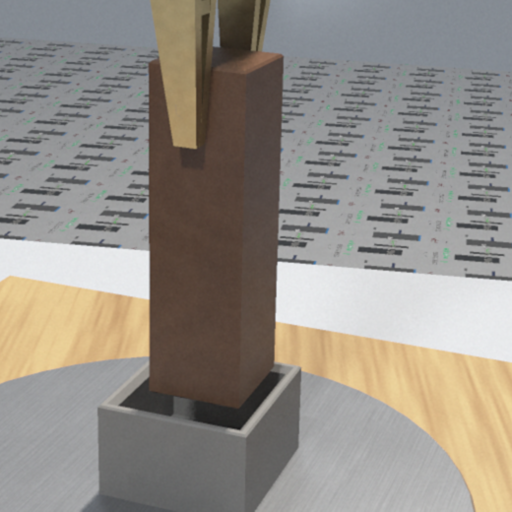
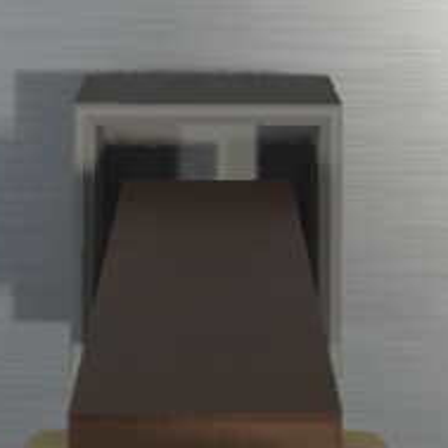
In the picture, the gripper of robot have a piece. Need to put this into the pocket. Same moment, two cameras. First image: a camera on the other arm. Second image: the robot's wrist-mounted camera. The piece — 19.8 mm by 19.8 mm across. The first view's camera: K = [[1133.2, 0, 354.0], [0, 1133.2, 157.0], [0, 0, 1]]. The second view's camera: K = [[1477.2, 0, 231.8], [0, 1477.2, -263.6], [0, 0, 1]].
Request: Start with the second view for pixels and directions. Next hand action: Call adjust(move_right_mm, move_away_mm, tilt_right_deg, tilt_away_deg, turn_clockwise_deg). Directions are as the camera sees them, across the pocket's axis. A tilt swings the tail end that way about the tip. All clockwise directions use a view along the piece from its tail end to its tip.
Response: adjust(0.0, -2.1, 0, 0, 0)
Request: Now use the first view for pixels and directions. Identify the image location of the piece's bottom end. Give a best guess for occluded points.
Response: x=213, y=380
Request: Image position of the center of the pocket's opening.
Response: x=204, y=384
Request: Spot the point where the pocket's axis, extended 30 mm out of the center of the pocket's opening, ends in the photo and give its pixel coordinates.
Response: x=205, y=252
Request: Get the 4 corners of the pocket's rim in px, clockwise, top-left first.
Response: x=115, y=401, x=173, y=347, x=286, y=368, x=238, y=426
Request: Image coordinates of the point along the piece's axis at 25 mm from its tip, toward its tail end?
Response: x=215, y=270
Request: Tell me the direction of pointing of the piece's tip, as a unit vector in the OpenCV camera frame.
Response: [-0.05, 0.96, 0.28]
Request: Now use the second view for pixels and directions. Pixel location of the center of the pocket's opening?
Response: x=206, y=241
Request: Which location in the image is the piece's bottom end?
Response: x=206, y=263
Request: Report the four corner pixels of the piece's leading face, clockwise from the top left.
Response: x=127, y=182, x=286, y=183, x=285, y=345, x=126, y=344
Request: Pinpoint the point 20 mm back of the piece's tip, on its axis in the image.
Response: x=206, y=321
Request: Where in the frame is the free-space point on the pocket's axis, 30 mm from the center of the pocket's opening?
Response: x=206, y=328
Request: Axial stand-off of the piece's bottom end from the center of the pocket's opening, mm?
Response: 1.5 mm
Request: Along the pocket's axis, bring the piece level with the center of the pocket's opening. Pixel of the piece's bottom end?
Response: x=206, y=260
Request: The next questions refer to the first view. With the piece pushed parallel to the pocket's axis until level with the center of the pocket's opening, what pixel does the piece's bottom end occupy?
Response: x=213, y=386
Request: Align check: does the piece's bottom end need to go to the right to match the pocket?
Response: no
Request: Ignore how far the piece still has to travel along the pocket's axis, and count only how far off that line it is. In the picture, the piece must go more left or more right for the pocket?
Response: More left
